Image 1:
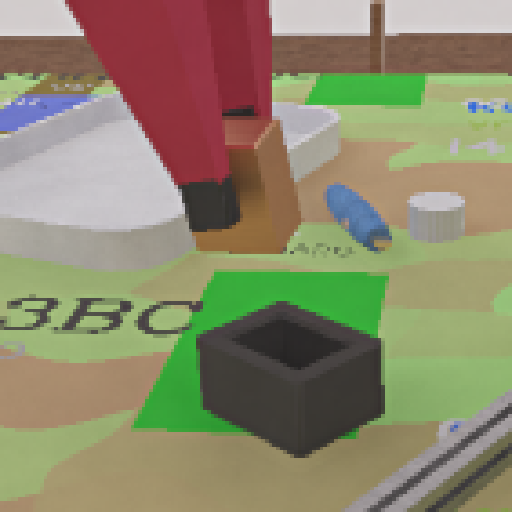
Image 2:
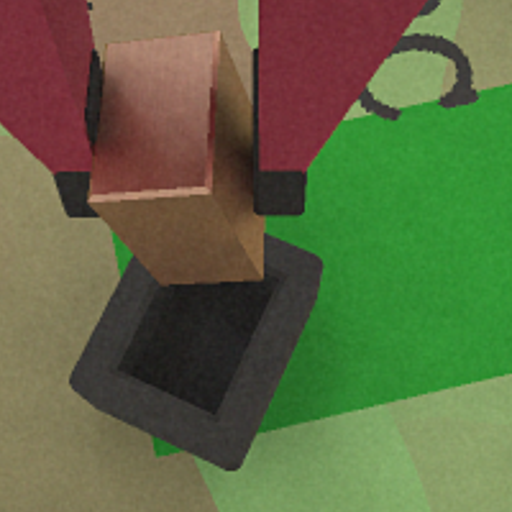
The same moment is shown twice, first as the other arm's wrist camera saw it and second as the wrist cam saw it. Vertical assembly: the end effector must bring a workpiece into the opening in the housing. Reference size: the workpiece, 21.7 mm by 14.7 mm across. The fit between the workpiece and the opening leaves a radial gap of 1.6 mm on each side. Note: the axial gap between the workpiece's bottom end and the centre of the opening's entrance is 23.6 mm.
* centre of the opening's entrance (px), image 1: (288, 339)
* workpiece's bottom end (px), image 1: (251, 238)
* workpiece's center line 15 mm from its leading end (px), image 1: (237, 183)
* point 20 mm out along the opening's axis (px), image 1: (285, 262)
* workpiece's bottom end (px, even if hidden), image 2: (215, 213)
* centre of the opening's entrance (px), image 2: (198, 322)
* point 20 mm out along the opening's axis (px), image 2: (189, 290)
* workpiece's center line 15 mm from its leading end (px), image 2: (186, 164)
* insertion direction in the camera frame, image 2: [0.02, 0.31, 0.95]
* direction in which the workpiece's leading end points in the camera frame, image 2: [0.23, 0.38, 0.89]
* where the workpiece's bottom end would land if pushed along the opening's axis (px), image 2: (222, 261)
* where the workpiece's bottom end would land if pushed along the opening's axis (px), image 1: (255, 327)
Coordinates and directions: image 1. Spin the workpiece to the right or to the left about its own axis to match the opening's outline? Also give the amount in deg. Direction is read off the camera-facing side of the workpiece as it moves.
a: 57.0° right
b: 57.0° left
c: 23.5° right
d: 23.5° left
d
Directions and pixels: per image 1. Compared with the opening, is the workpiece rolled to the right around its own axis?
yes
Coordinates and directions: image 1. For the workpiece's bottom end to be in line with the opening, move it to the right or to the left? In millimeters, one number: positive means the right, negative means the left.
+8.0
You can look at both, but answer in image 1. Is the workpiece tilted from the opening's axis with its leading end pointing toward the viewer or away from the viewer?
away
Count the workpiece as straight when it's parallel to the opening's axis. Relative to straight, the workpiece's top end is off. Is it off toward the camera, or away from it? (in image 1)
toward
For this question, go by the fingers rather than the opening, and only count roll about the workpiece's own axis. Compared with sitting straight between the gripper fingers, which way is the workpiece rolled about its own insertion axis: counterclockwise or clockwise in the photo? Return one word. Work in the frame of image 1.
clockwise
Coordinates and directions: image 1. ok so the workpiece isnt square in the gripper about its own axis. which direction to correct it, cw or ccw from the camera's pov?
ccw
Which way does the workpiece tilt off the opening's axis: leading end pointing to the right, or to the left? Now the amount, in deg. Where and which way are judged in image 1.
9.6° right
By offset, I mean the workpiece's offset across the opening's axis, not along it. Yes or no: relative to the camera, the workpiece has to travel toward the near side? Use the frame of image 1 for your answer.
Yes
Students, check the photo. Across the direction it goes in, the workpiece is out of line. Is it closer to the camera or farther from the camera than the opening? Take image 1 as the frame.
Farther
